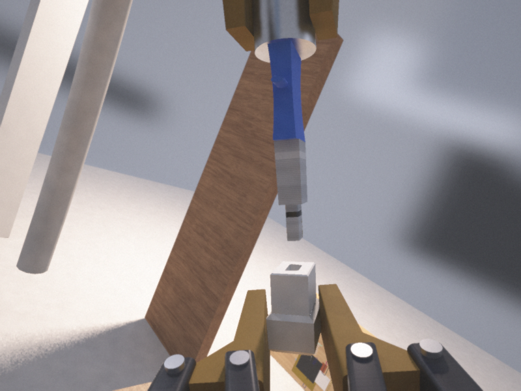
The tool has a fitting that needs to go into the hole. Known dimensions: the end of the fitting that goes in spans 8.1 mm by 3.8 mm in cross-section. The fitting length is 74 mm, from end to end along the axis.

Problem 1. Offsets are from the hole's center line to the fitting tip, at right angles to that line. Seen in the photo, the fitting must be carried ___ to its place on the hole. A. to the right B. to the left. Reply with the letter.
B

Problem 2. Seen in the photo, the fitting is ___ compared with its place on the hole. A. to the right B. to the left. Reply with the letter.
A
